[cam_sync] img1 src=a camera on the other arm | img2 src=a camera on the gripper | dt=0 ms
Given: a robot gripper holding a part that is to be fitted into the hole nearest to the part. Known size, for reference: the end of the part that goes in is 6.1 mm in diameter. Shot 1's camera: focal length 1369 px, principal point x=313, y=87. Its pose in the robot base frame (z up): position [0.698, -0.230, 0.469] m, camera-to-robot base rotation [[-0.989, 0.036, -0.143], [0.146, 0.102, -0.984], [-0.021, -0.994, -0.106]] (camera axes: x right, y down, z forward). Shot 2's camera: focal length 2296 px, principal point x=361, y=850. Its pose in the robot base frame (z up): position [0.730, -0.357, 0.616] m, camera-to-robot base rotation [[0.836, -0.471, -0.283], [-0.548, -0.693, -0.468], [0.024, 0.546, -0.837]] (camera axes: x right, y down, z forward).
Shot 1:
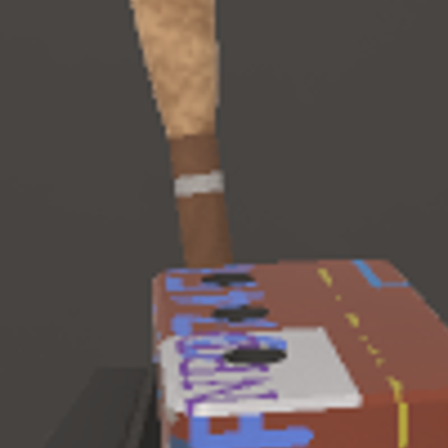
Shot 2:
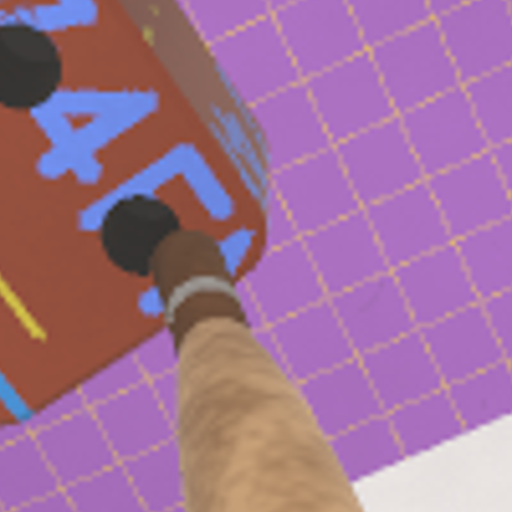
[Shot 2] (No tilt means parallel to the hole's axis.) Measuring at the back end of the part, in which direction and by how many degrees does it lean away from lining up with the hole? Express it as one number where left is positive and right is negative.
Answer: -11°

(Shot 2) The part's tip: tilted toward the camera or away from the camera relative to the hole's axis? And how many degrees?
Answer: toward, 3°

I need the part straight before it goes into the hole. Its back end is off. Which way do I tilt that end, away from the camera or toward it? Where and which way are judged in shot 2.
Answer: Toward the camera.

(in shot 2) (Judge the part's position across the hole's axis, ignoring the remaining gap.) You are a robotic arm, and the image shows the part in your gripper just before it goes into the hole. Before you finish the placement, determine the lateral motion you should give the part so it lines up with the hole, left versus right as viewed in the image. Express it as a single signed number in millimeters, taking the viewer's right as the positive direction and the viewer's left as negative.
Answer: -4 mm

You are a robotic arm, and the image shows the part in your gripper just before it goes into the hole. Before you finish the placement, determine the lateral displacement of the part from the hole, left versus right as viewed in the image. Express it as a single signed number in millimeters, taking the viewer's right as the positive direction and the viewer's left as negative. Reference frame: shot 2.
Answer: +4 mm

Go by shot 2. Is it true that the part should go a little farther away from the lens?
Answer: No
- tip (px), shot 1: x=209, y=267
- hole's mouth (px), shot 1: x=227, y=279
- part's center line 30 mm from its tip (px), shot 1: x=178, y=38
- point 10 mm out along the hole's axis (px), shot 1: x=225, y=201
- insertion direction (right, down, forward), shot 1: [0.02, 0.99, 0.11]
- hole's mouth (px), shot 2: x=141, y=235
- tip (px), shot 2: x=187, y=262
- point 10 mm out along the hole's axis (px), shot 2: x=134, y=275
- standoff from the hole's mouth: 1 mm
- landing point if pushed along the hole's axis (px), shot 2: x=187, y=260
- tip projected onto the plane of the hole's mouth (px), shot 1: x=210, y=272
